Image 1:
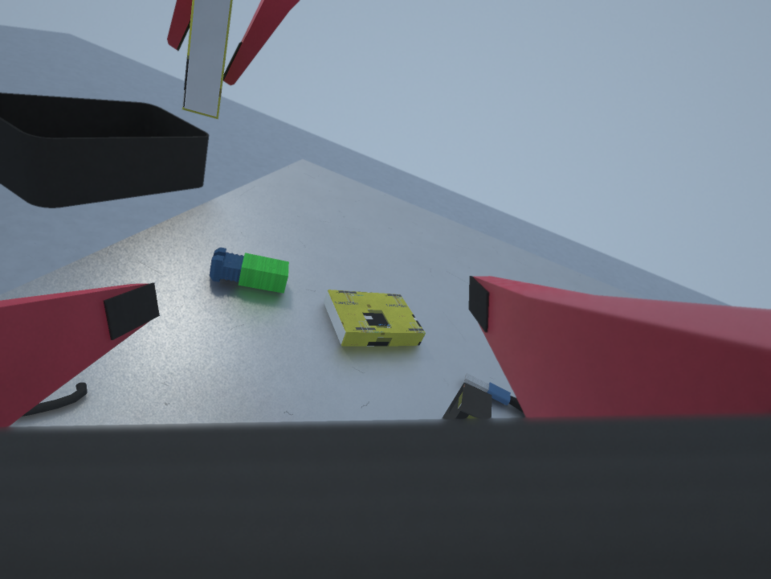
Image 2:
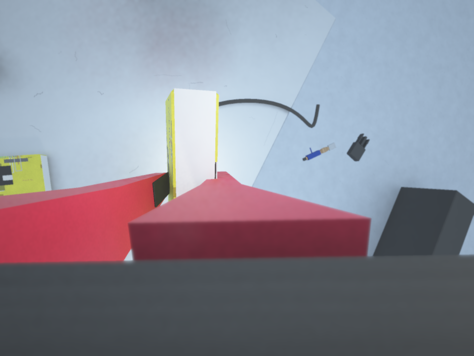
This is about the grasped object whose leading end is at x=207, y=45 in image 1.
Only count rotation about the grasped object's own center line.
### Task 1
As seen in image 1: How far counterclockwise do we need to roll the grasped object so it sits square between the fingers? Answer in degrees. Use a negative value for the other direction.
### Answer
-18
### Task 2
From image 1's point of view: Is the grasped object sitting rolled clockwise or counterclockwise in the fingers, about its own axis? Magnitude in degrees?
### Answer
Counterclockwise, 18°
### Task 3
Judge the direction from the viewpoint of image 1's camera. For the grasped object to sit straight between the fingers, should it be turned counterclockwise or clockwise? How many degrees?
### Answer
Clockwise, 18°
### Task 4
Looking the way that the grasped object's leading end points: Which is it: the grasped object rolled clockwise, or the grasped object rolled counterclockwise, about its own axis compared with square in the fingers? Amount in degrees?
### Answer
Clockwise, 18°
